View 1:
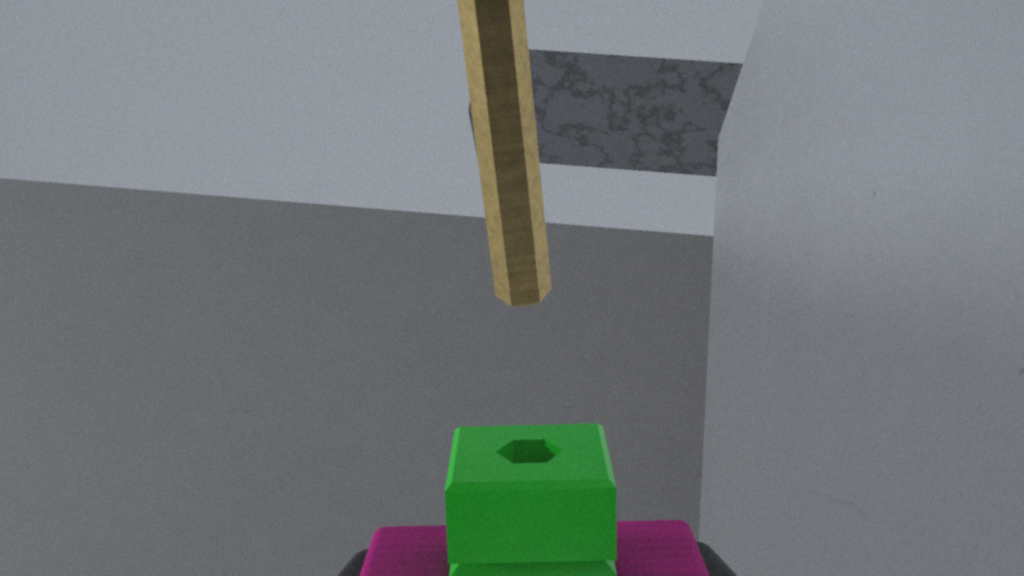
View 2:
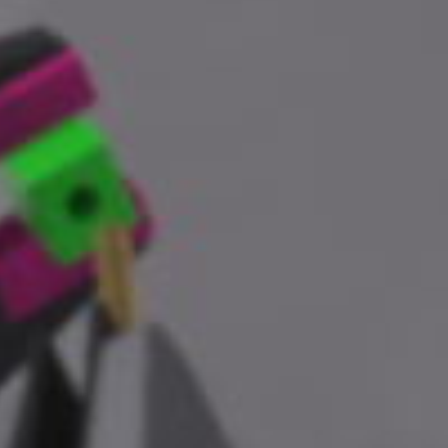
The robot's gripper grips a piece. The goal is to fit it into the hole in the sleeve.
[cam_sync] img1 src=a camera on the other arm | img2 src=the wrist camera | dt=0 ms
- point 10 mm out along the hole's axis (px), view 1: (525, 298)
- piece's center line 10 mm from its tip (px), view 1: (506, 140)
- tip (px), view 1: (523, 295)
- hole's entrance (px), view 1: (529, 450)
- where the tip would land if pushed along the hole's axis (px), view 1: (528, 452)
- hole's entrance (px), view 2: (83, 203)
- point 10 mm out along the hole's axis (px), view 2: (113, 234)
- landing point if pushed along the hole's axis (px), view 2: (80, 203)

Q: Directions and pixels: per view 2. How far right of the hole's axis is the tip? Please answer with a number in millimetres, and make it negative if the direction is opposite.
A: 0

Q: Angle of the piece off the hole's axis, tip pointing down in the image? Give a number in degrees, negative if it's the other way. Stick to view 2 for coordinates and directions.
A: -2

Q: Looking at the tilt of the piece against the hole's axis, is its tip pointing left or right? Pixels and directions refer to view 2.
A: right

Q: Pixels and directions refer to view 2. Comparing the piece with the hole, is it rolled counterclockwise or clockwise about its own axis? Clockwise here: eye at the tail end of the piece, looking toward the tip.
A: counterclockwise

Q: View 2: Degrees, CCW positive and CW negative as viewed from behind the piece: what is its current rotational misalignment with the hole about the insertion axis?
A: 4°
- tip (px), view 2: (111, 235)
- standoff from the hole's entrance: 10 mm
